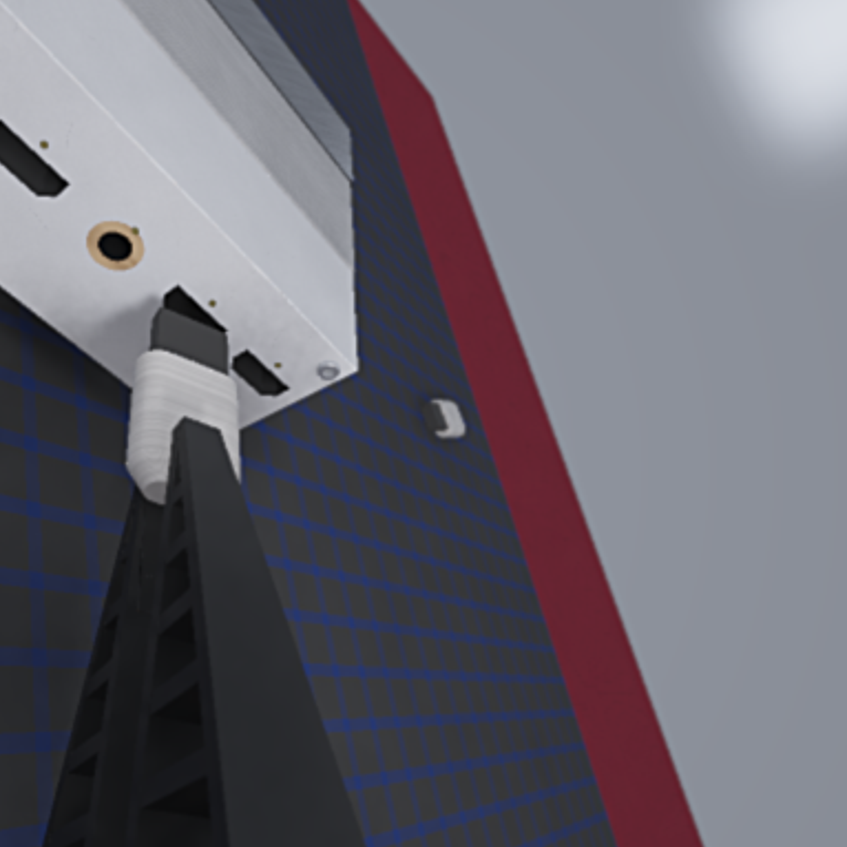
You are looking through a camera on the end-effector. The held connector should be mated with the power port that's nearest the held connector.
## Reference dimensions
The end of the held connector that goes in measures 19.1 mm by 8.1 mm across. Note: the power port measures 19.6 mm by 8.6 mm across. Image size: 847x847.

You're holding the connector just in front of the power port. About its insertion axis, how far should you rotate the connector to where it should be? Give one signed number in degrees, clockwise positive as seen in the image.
+19°
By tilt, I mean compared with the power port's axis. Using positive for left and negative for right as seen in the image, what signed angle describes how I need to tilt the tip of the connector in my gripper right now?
-5°
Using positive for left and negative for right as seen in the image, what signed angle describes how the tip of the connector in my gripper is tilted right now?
5°
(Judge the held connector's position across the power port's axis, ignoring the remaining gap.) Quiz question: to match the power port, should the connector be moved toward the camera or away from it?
Away from it
